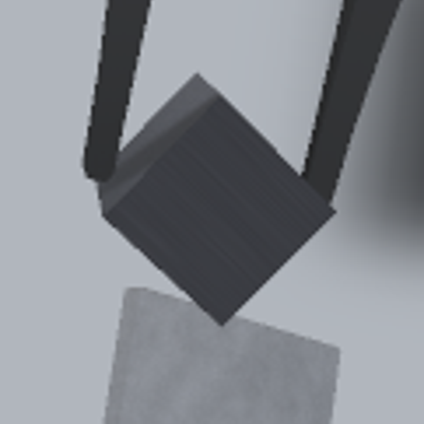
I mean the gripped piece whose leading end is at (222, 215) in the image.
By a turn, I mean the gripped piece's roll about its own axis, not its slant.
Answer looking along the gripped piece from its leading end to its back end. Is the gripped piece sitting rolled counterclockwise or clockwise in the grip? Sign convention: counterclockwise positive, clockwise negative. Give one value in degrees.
-32

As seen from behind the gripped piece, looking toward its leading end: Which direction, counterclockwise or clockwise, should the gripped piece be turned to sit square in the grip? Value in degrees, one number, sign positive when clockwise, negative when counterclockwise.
+32

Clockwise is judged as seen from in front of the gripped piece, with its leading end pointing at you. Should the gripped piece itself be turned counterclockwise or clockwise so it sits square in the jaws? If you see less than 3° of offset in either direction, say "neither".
Counterclockwise

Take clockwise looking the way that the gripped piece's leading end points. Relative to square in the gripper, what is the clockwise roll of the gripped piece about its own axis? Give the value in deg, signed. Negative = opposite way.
-32

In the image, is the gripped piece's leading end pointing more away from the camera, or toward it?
Toward
